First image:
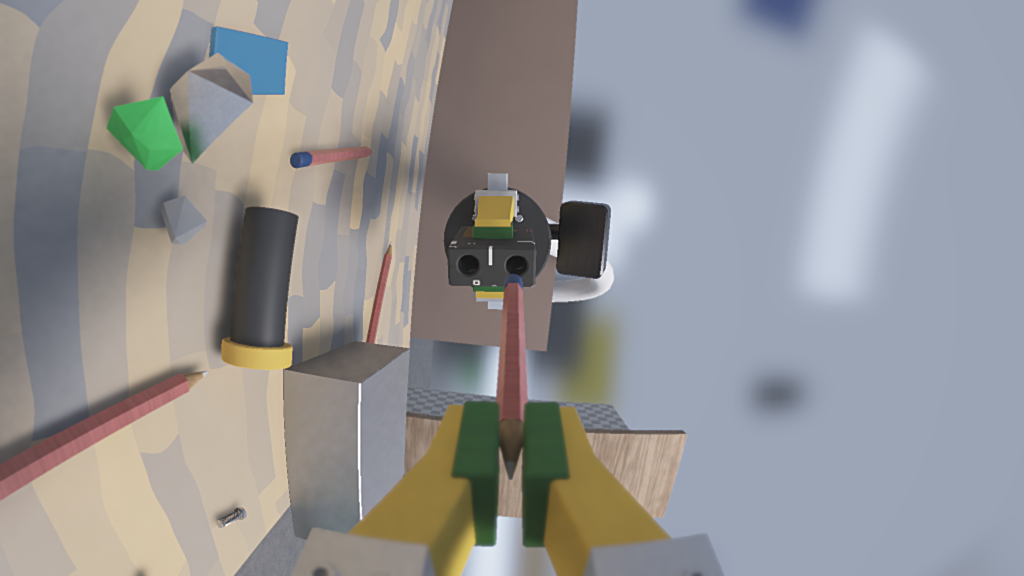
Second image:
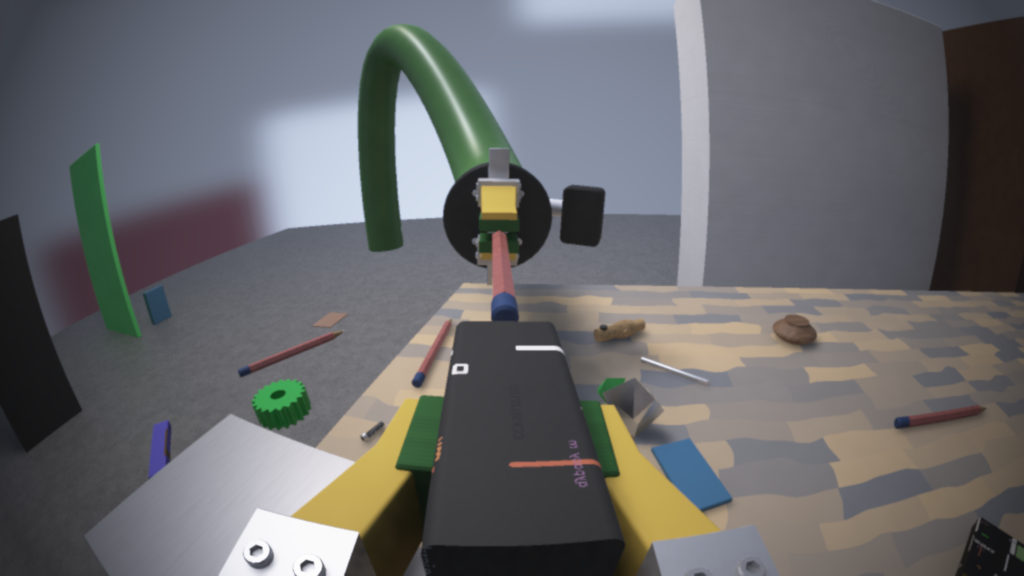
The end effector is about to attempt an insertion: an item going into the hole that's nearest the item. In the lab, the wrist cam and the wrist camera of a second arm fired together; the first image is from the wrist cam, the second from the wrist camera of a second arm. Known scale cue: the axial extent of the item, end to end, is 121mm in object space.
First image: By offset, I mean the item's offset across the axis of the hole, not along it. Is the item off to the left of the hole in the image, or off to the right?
It's off to the left.
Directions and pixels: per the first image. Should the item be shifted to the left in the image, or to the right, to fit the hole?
It should be shifted to the right.
